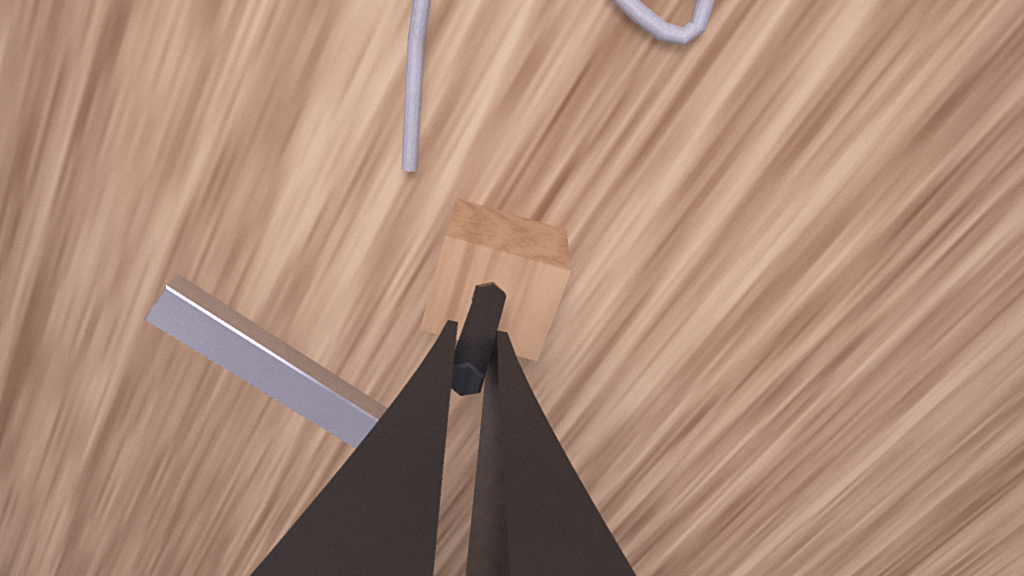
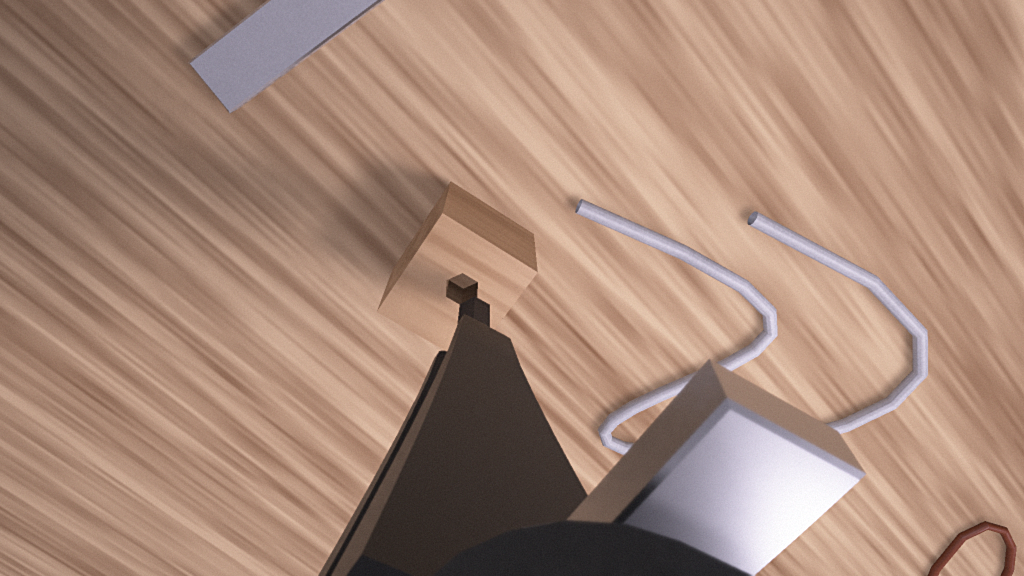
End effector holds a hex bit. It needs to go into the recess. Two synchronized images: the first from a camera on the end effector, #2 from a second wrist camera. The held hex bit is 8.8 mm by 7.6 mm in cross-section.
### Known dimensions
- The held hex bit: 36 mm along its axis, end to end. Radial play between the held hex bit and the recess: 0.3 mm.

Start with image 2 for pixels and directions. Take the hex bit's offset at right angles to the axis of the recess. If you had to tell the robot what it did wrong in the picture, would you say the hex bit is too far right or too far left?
I'd say it's too far right.
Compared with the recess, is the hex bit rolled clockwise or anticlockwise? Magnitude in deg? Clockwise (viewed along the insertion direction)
Anticlockwise, 3 deg
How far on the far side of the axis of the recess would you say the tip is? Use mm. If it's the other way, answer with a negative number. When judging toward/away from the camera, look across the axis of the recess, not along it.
1.7
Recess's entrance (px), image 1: (488,297)
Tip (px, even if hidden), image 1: (490,298)
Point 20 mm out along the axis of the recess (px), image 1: (483,336)
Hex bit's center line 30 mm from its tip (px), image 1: (469,365)
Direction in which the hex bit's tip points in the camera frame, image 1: [0.12, -0.46, 0.88]
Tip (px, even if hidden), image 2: (474,311)
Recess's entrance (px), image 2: (461,289)
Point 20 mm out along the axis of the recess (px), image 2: (457,325)
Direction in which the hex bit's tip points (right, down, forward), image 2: [-0.03, -0.35, 0.94]
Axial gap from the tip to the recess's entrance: 8.4 mm
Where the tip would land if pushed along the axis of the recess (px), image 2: (476,297)
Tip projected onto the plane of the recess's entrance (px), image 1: (492,283)
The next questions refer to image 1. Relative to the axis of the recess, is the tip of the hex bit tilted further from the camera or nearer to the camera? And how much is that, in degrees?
Nearer, 1 deg
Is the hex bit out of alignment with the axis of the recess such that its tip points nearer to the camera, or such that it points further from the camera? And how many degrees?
Nearer, 1 deg
